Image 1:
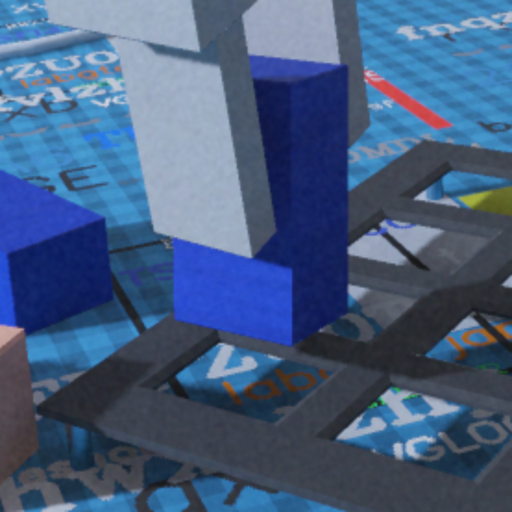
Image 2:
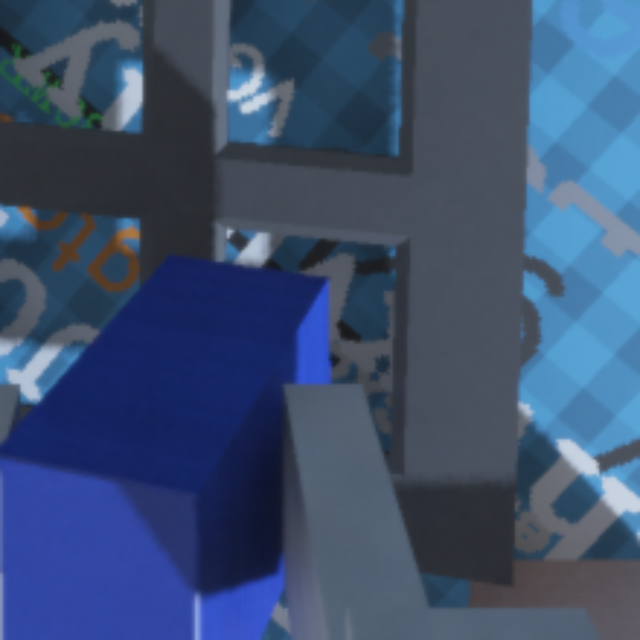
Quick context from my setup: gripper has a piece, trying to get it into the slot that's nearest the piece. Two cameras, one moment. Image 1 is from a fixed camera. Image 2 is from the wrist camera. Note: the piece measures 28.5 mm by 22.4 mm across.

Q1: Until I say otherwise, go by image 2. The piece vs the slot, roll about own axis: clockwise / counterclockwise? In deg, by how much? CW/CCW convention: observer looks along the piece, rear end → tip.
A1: 1° counterclockwise
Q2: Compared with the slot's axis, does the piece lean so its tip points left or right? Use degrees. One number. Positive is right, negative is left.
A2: 7
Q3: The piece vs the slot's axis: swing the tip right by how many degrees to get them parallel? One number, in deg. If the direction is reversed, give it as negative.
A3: -7
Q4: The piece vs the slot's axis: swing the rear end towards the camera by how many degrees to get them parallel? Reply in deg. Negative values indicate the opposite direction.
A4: 2
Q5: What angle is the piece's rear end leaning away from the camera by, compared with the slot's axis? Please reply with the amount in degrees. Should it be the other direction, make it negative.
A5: 2
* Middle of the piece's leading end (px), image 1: (262, 317)
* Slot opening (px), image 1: (244, 374)
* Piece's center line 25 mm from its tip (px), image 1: (261, 199)
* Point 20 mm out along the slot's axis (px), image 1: (237, 284)
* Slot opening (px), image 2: (306, 344)
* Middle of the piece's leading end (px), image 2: (249, 367)
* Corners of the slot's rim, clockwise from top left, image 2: (223, 231), (395, 249), (389, 459), (220, 436)
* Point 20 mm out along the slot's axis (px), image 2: (285, 417)
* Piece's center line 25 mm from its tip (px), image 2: (186, 465)
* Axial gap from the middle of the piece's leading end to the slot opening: 10.0 mm
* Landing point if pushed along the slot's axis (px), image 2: (261, 333)
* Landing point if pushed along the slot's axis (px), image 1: (265, 361)
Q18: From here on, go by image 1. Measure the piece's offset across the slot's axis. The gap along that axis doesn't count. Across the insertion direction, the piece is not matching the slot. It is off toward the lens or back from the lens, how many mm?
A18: Back from the lens, 4.7 mm.
